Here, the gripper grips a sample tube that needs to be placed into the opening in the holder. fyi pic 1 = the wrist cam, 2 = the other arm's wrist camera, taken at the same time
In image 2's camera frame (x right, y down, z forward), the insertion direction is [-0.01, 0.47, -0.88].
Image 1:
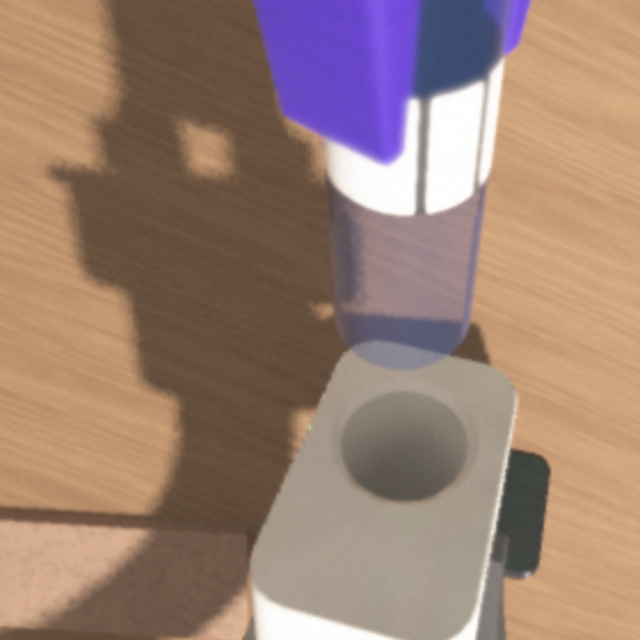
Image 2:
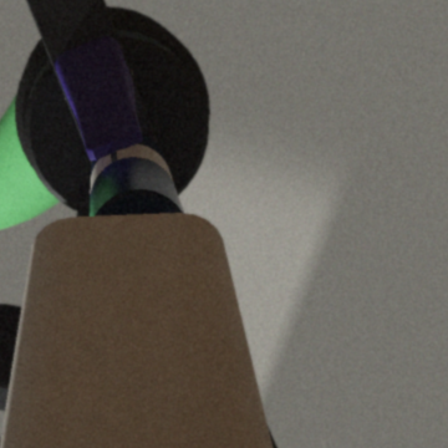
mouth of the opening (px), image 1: [405, 436]
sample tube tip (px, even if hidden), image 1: [403, 312]
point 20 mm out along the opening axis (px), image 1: [411, 352]
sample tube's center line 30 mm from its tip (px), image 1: [407, 176]
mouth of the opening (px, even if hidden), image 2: [132, 312]
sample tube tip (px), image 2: [139, 239]
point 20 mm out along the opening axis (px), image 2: [130, 259]
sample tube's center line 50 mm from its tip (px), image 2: [131, 185]
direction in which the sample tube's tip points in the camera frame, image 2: [0.00, 0.29, -0.96]
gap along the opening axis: 27.3 mm
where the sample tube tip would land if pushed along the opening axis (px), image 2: [143, 309]
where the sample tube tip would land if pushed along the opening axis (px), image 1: [395, 430]
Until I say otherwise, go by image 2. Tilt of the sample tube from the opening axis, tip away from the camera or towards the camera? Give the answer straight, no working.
towards
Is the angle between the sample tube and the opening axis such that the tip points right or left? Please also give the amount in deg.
right, 1°
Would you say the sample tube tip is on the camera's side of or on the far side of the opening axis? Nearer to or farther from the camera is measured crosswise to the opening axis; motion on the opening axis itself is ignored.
camera's side
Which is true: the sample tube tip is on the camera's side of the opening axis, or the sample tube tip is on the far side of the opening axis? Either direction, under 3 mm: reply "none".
none
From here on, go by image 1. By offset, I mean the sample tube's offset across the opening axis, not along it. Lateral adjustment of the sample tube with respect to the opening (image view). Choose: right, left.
Right
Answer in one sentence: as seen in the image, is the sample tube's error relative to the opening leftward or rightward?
Its error is leftward.
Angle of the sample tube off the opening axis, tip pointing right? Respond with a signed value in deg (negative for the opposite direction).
1
